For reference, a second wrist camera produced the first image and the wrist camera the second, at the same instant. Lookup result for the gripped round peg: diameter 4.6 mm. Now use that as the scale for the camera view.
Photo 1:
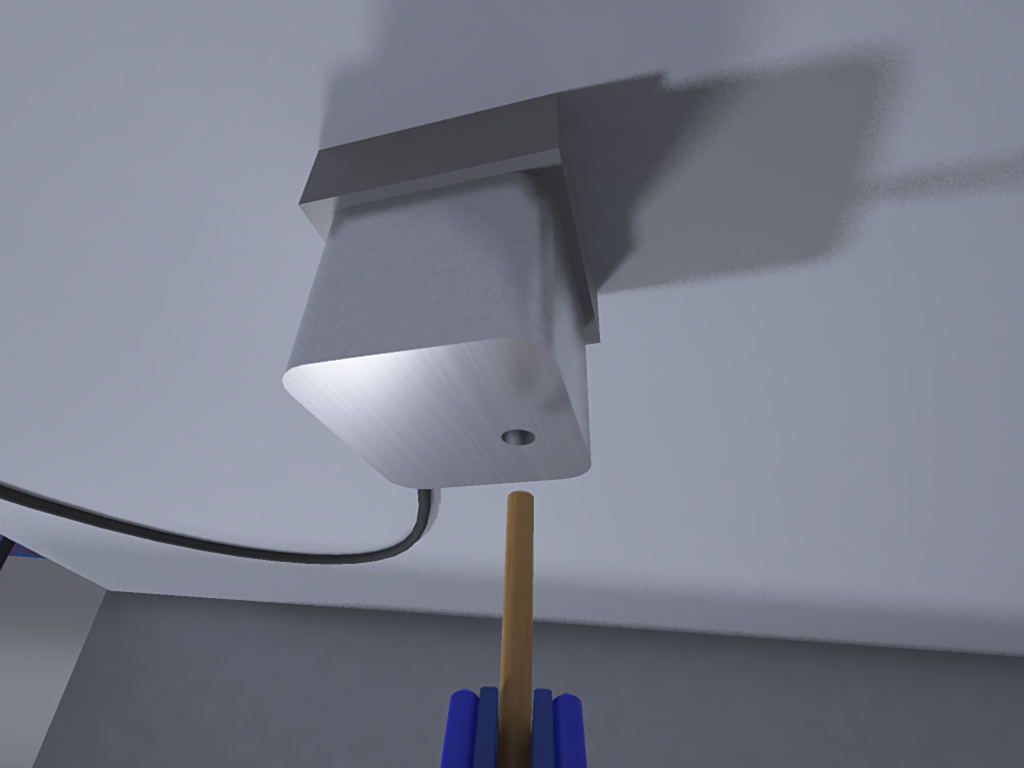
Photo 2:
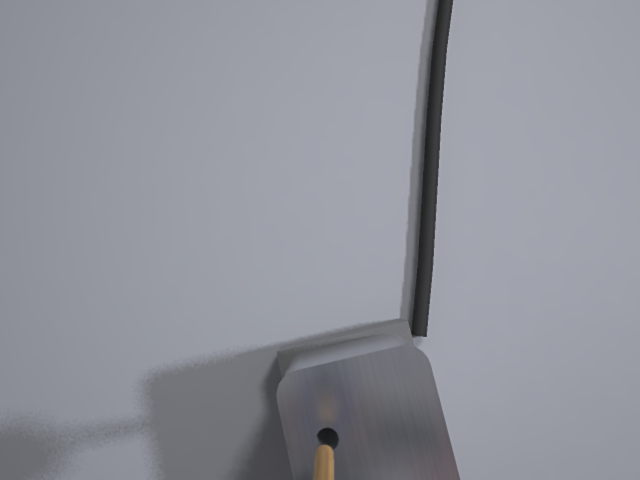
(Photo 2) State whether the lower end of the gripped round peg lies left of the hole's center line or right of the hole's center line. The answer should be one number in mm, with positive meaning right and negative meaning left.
-1
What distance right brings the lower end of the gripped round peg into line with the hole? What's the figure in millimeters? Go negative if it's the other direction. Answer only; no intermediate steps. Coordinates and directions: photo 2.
1
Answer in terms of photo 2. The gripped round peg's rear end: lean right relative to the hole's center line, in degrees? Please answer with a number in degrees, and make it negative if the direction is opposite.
0
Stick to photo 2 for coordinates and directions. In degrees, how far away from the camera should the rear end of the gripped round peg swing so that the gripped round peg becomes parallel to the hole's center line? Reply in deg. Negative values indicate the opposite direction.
0
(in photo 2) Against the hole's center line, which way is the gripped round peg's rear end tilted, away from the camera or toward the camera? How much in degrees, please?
0 deg
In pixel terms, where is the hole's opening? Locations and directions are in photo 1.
(518, 437)
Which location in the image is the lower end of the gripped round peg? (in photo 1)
(520, 494)
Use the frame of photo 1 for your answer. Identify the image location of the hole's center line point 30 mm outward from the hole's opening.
(512, 613)
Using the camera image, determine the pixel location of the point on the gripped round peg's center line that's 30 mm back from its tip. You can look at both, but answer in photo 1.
(515, 695)
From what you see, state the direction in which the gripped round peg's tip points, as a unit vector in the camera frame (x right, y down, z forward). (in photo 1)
[0.03, -0.84, 0.54]
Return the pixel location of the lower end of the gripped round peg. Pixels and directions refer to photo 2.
(324, 453)
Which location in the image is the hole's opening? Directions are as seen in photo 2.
(327, 439)
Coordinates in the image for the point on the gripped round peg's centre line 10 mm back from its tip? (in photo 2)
(323, 469)
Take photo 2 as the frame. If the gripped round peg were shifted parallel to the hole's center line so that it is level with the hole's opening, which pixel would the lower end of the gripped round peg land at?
(324, 439)
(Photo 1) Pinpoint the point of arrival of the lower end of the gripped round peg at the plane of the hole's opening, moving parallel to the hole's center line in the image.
(522, 437)
